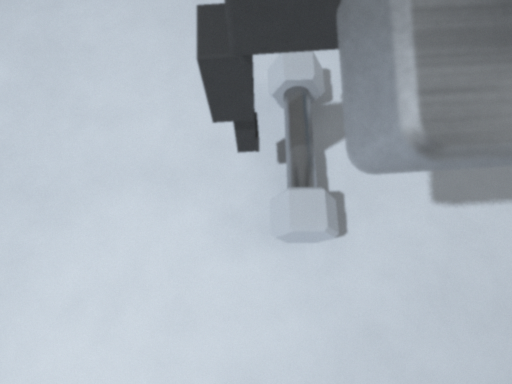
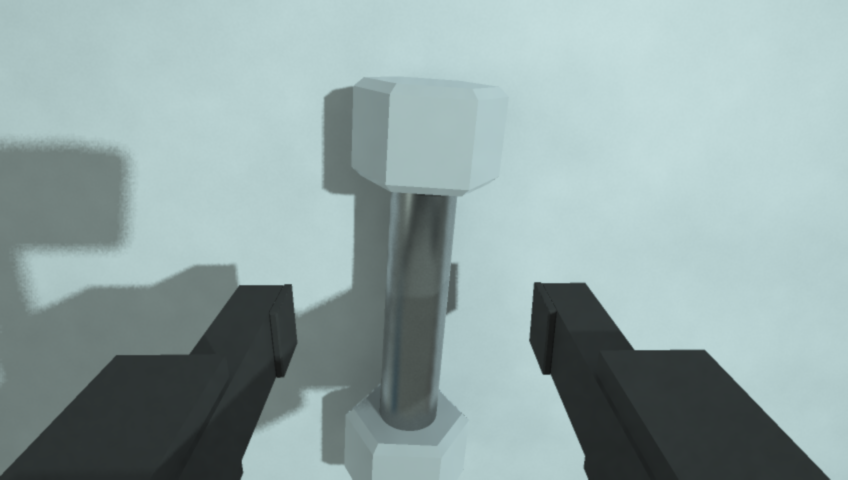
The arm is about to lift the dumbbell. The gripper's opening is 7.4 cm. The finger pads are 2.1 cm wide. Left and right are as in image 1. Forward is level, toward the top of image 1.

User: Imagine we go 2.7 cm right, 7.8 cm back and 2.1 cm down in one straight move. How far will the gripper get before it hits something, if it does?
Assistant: About 6.4 cm
